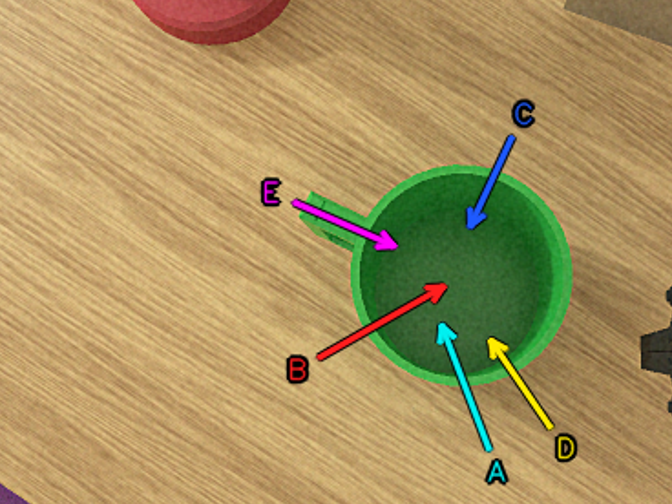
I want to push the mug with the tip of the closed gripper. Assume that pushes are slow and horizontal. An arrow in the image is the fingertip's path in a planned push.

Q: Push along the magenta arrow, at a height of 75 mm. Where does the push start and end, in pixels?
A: From [295, 202] to [393, 245]

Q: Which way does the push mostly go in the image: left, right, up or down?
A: right

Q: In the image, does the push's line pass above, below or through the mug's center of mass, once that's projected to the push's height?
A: Through it

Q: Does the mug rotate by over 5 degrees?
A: No
